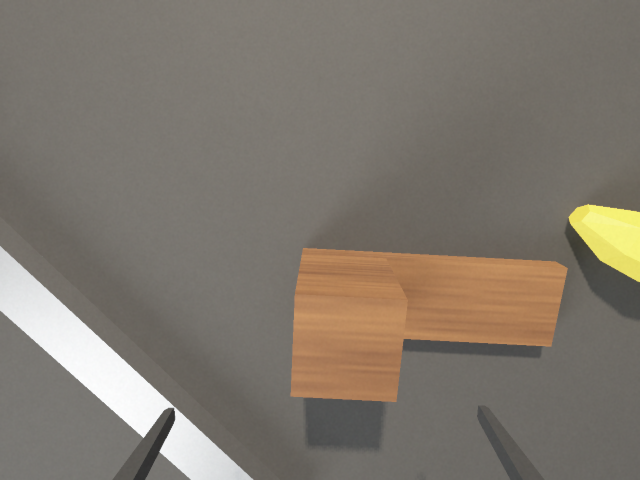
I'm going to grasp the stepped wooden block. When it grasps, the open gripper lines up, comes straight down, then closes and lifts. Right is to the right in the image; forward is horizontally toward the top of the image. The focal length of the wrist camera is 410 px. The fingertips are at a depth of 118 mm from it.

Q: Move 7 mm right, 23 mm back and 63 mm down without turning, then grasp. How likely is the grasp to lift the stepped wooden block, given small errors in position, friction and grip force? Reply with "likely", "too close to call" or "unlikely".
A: unlikely

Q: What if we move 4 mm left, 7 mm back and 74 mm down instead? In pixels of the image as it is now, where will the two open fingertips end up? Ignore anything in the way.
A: [222, 322] and [409, 320]

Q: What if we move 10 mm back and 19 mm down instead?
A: [197, 402] and [454, 400]

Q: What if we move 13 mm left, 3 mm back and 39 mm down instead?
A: [176, 352] and [405, 350]

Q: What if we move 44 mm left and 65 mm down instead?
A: [127, 317] and [324, 315]

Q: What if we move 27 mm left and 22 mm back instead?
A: [91, 476] and [380, 474]

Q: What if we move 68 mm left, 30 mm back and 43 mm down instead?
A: [51, 408] and [264, 406]

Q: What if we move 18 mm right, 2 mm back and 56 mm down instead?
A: [263, 331] and [469, 329]
